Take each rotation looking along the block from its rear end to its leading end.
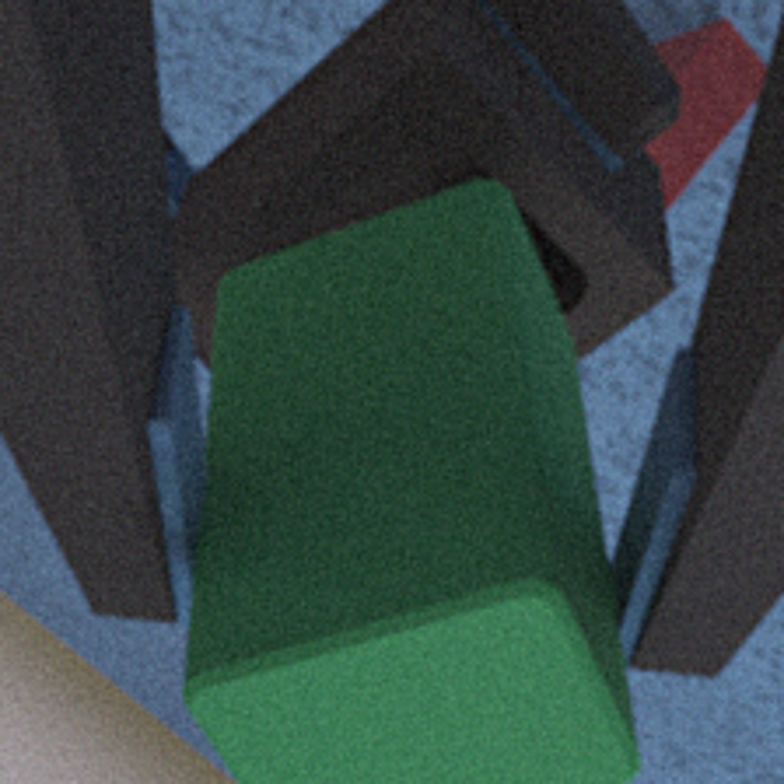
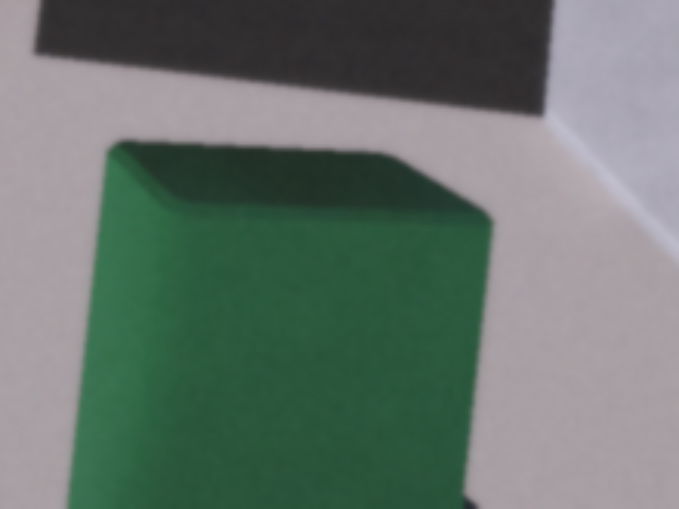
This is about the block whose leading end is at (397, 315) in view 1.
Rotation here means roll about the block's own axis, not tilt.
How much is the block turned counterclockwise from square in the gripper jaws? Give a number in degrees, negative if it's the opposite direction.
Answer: 25
